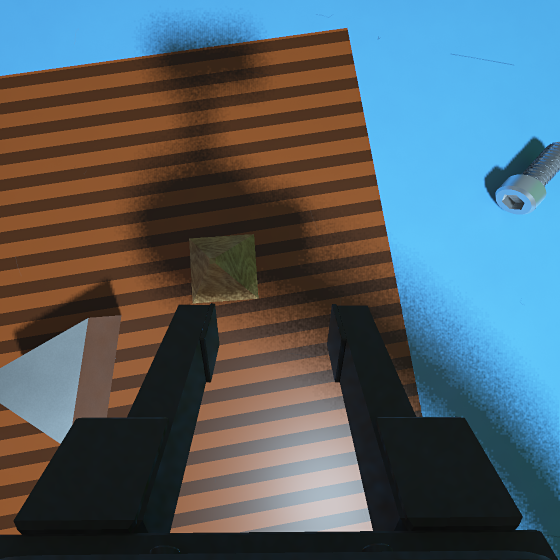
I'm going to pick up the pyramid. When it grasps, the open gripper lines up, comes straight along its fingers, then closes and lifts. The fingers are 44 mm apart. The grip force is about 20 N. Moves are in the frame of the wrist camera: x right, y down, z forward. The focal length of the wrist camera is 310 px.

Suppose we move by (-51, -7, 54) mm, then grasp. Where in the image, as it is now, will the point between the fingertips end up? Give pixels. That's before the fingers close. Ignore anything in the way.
(186, 298)

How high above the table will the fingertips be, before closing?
28 mm

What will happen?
The fingers miss it, and close on air.

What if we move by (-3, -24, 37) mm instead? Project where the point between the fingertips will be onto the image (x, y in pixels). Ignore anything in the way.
(269, 267)

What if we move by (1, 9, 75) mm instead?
(277, 321)

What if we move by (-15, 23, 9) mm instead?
(239, 374)

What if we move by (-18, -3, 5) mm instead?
(230, 315)
